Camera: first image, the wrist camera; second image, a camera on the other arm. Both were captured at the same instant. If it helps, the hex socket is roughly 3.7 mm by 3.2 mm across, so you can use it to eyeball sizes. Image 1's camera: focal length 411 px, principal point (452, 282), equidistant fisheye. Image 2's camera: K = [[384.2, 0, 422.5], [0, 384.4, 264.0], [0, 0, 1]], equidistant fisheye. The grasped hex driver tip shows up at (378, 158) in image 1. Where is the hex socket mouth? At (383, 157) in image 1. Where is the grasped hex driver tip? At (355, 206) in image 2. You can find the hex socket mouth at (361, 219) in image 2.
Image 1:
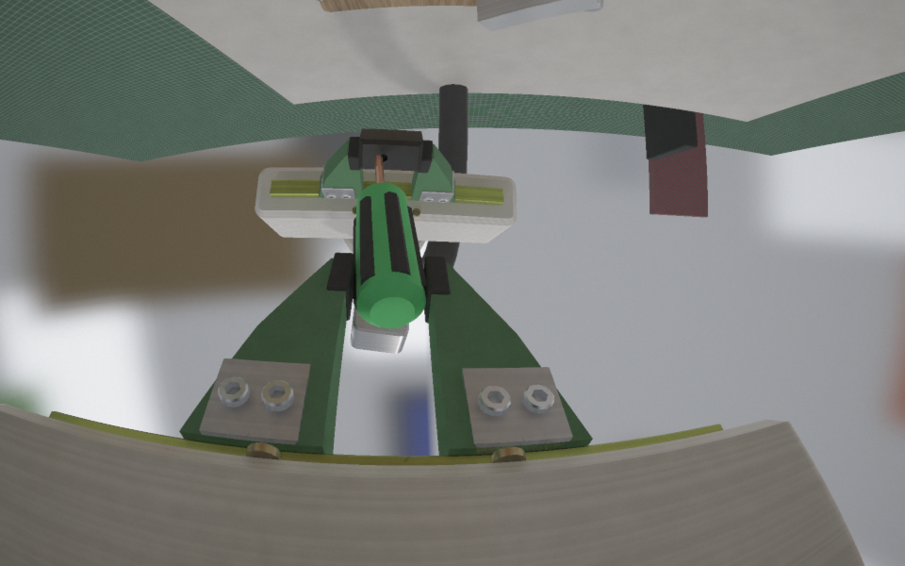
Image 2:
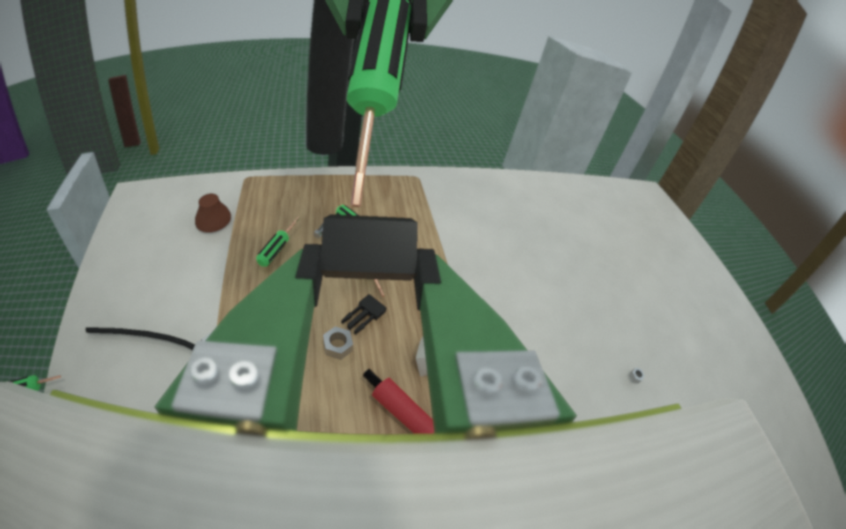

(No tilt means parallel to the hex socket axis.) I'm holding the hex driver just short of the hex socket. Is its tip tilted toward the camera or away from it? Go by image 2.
Away from the camera.
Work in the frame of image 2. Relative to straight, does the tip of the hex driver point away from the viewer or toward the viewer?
away
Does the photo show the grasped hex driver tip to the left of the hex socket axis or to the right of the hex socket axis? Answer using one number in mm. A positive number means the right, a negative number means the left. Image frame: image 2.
-1.8
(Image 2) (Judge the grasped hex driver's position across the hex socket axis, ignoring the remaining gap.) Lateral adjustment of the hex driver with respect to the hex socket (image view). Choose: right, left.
Right
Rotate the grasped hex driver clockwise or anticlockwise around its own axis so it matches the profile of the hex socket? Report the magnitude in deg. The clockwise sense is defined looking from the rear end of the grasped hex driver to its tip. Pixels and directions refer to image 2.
Hard to tell from this view: probably between 3 degrees clockwise and 29 degrees anticlockwise. A closer look or another angle would help.
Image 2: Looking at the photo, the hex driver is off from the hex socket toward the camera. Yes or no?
No
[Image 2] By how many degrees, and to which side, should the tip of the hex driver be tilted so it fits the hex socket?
4° to the right
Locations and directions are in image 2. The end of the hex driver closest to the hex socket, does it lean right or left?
It leans left.
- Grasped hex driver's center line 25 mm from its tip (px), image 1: (380, 188)
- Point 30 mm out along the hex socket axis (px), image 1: (381, 189)
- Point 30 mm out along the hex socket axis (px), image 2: (367, 129)
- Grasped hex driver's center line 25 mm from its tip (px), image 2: (366, 130)
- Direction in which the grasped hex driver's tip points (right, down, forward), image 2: [-0.09, 0.99, -0.14]
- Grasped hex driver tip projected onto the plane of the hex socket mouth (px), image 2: (354, 221)
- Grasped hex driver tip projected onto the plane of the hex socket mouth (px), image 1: (378, 154)
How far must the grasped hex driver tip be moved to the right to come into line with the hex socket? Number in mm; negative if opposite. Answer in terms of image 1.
1.9
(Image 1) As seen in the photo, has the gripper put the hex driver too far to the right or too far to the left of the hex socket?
It has put it too far to the left.
